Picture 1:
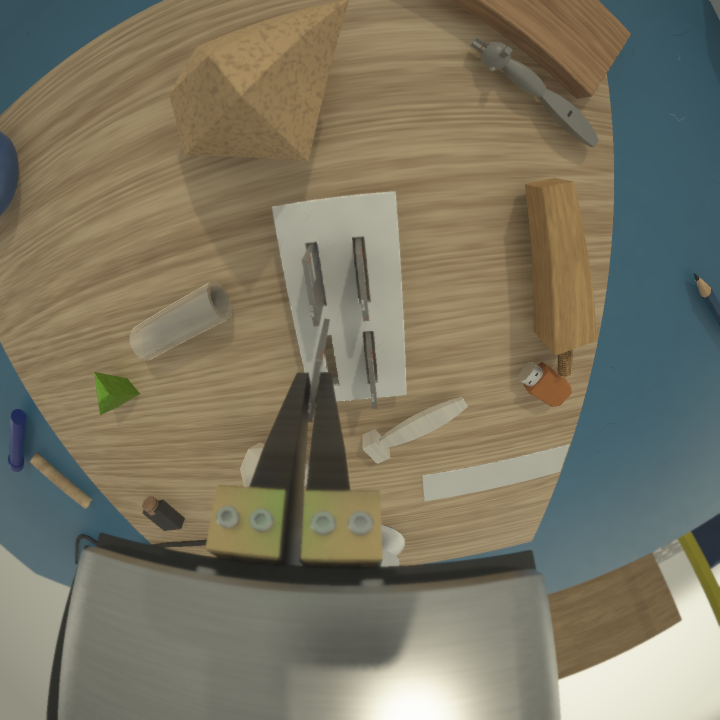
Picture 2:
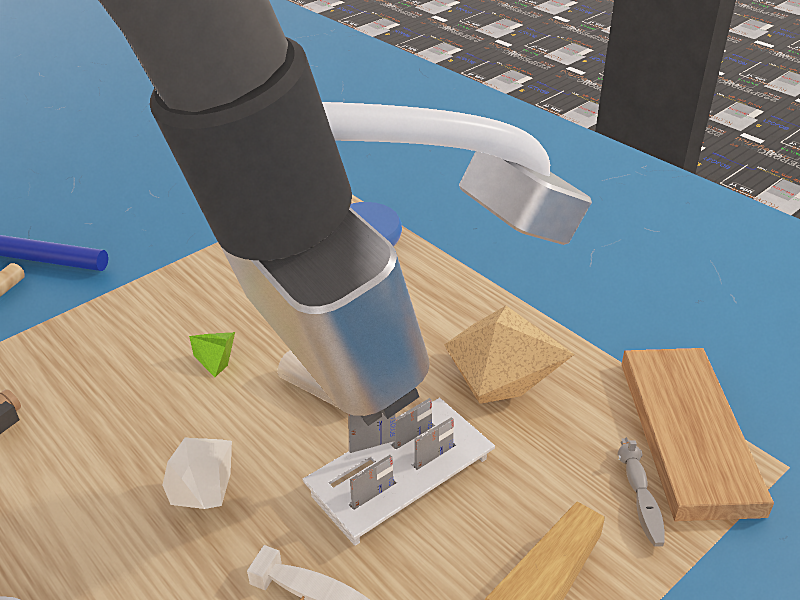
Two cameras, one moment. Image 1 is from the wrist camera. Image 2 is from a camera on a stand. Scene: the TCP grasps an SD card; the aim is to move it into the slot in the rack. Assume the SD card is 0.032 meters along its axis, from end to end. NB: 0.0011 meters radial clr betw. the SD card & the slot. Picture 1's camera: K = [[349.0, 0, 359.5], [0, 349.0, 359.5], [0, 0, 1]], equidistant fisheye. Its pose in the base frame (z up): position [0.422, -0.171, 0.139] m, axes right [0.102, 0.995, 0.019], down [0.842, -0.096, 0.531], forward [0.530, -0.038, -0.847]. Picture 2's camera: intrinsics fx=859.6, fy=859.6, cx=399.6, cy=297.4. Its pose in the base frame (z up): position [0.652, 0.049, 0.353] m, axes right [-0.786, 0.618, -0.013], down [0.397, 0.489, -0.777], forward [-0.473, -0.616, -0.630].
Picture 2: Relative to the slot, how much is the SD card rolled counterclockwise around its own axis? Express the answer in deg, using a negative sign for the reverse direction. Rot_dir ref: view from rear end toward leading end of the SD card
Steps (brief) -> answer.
Across its leading end, its midline runs from [349, 452] to [394, 440]
Matched to the slot, that would run from [352, 456] to [390, 435]
So it's rolled about 17° clockwise
So: -17
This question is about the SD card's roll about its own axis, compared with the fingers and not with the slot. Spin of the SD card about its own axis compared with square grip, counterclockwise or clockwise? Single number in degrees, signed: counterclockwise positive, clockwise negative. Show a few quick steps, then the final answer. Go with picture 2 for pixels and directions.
Across its leading end, its midline runs from [349, 452] to [394, 440]
Square in the fingers, that would run from [351, 455] to [391, 437]
So it's rolled about 12° clockwise
So: -12
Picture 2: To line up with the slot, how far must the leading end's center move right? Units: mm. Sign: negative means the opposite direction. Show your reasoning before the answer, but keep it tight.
Leading end at [371, 446], slot at [352, 471]
Gap along the axis ≈ 9.0 mm
Pushed straight in, it lands at [372, 457]
Its miss has a component of 21.0 px right
Scale that way ≈ 1.98 px/mm
Offset = 21.0 / 1.98 = 10.6 mm
So: -10.6
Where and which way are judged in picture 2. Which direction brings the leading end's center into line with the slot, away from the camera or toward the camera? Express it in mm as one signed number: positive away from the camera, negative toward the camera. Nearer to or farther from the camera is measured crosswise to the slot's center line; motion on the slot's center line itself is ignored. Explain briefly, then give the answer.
Picture 2: leading end at [371, 446], slot at [352, 471]
Picture 1: leading end at [322, 346], slot at [330, 362]
Let g be the gap along the axis, d the offset away from picture 2's camera, and s the offset to the right in picture 2
s ≈ 10.6 mm
In picture 2 it looks 11.7 mm out along the axis: 0.64 g + 0.77 d - 0.01 s = 11.7
In picture 1 it looks -5.8 mm out along the axis: 0.54 g - 0.29 d - 0.79 s = -5.8
Solving: g = 9.0 mm, d = 7.9 mm
So: -7.9
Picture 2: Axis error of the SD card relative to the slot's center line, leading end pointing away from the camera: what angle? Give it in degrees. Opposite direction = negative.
-2
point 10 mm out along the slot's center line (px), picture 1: [329, 375]
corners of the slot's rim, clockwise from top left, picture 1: [320, 336], [331, 335], [339, 386], [330, 387]
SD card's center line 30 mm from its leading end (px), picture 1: [314, 389]
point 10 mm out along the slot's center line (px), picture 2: [351, 458]
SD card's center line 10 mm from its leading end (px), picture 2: [371, 432]
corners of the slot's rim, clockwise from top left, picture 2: [328, 482], [370, 456], [375, 461], [333, 487]
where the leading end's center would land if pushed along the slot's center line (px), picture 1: [324, 335]
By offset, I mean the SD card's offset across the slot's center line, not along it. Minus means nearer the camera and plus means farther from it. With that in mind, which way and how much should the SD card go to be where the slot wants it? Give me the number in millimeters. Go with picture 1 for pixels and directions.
+12.6 mm
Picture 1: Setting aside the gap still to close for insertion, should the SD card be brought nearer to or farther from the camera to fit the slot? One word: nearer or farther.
farther
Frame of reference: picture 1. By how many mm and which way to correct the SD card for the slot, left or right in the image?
4.1 mm right
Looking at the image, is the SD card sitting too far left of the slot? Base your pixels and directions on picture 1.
Yes
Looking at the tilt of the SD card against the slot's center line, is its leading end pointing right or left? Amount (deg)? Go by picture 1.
right, 1°
